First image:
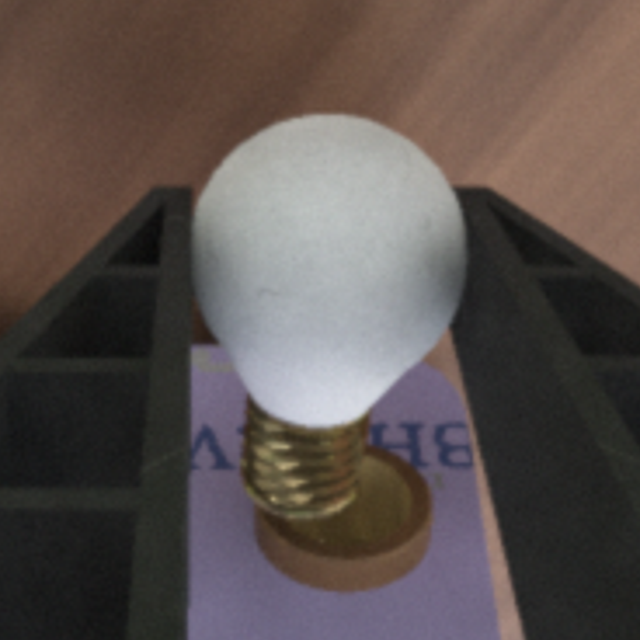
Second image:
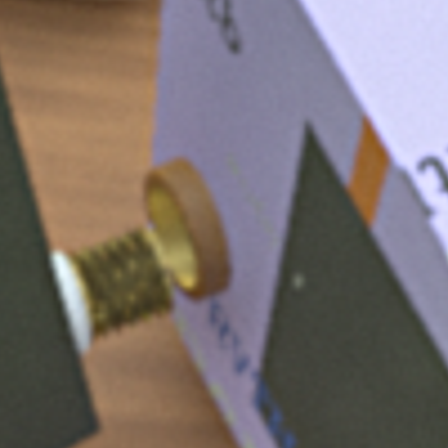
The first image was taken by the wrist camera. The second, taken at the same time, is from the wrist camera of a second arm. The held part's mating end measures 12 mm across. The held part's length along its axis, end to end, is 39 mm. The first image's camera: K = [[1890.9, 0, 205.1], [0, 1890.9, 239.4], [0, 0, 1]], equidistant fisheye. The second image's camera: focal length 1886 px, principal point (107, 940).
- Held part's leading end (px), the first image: (299, 481)
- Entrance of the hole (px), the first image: (344, 498)
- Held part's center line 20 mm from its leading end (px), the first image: (320, 315)
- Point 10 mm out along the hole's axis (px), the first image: (349, 423)
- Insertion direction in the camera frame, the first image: [0.00, 0.81, 0.59]
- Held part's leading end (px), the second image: (159, 269)
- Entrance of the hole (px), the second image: (172, 237)
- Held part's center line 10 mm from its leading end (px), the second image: (87, 295)
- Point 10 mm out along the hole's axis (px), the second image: (103, 265)
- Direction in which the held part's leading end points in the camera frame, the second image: [0.93, -0.37, 0.08]
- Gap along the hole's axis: 4.3 mm
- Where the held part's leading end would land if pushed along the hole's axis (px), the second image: (189, 256)
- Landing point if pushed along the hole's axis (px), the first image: (297, 513)
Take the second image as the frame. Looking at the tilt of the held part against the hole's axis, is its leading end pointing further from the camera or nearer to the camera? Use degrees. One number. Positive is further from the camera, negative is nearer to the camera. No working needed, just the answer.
-4
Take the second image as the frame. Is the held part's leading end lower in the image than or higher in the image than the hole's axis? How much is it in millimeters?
Lower, 3.1 mm
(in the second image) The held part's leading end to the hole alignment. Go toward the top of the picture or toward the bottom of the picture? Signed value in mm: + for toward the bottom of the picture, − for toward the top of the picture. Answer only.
-3.1
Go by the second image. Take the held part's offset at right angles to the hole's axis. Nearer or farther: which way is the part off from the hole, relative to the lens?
Nearer
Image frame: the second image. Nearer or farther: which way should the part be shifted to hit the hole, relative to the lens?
Farther
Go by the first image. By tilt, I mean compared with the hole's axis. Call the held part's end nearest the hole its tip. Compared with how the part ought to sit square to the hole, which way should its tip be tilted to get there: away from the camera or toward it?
Away from the camera
